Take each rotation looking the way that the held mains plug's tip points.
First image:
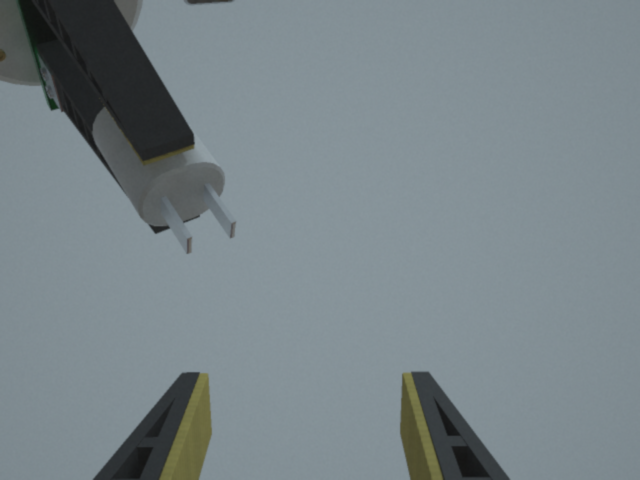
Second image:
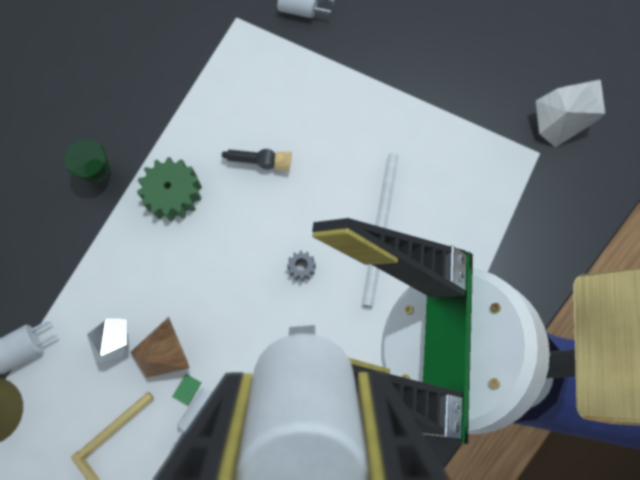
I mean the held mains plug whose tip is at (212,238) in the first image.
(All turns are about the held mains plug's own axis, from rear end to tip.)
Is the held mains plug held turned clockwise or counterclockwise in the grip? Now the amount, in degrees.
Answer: 4° counterclockwise
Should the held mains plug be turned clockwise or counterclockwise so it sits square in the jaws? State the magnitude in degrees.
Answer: 4° clockwise
